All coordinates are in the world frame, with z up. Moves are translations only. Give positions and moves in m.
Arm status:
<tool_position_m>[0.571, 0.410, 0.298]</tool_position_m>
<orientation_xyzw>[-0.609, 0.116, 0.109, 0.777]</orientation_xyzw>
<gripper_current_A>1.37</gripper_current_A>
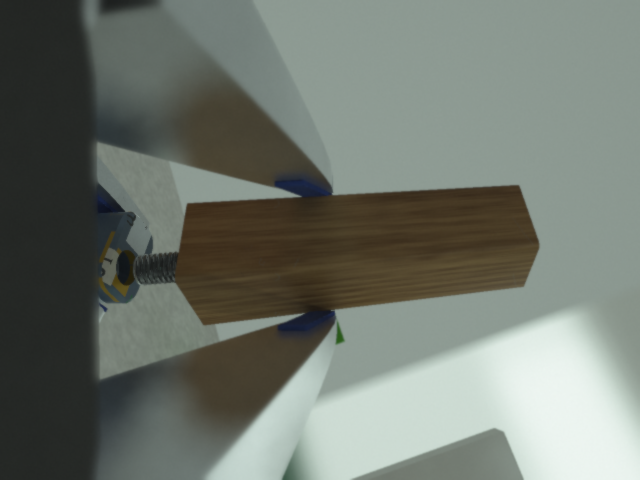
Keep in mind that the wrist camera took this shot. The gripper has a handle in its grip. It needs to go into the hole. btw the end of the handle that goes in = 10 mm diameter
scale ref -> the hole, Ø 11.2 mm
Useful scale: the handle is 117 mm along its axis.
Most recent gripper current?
1.37 A

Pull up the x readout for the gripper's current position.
0.571
